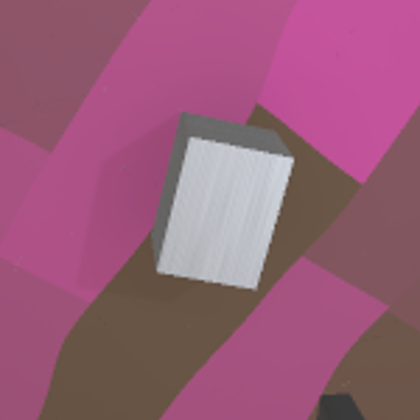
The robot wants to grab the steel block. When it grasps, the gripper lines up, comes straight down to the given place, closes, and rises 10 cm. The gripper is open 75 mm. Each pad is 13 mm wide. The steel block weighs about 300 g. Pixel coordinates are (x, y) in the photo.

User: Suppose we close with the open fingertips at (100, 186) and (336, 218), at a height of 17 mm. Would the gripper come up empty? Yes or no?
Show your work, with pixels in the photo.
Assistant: Way in: clear.
The fingers overlap it by 12 mm from their tips.
Width at the pads: 31 mm
Once gripped, the pads press on it head-on.
Weight: about 300 g
Center of mass: (218, 199), 1 mm horizontally from the middle of where it's gripped
The pads can hold that.
Answer: No
